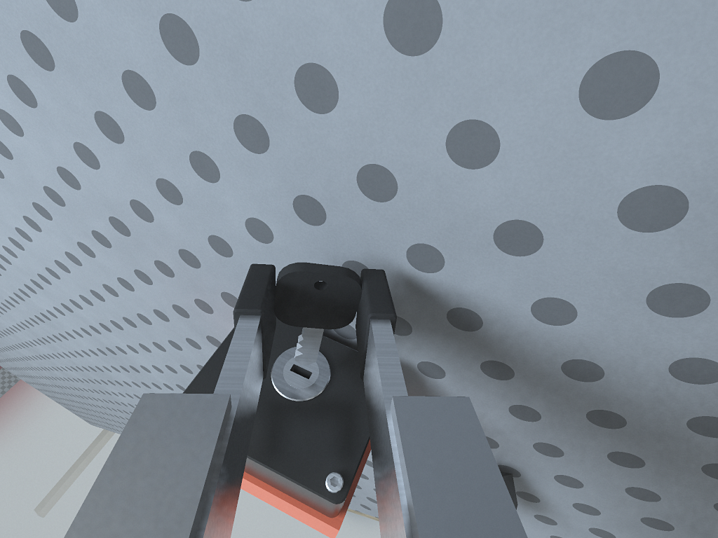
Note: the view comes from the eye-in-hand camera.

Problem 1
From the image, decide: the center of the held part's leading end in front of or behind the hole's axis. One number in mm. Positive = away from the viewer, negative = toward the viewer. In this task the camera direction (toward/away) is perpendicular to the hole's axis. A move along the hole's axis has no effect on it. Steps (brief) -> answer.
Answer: Tip at [304, 362], hole at [301, 371]
Gap along the axis ≈ 10.3 mm
Pushed straight in, it lands at [304, 373]
Its miss has a component of 2.5 px toward the viewer
Scale that way ≈ 2.37 px/mm
Offset = 2.5 / 2.37 = 1.1 mm
Answer: -1.1

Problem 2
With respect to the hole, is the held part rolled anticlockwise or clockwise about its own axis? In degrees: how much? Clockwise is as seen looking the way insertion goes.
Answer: anticlockwise, 25°

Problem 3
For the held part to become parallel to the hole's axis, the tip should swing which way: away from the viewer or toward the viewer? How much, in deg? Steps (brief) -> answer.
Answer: Tip at [304, 362]
30 mm back along its center line: [315, 310]
If it were straight, that would be at [304, 318]
The difference has a component of 7.9 px away from the viewer
At about 2.64 px/mm, that's 7.9 / 2.64 = 3.0 mm
Its rear end leans asin(3.0 / 30) = 6° that way, so its tip points toward the viewer
Answer: away, 6°

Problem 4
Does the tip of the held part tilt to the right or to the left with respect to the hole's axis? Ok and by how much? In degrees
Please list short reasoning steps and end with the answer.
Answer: Tip at [304, 362]
30 mm back along its center line: [315, 310]
If it were straight, that would be at [304, 318]
The difference has a component of 10.3 px to the right
At about 3.16 px/mm, that's 10.3 / 3.16 = 3.3 mm
Its rear end leans asin(3.3 / 30) = 6° that way, so its tip points to the left
Answer: left, 6°

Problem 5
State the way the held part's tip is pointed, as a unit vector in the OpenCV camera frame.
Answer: [-0.20, 0.71, 0.67]

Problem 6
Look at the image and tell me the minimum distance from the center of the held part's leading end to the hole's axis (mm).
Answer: 1.7 mm
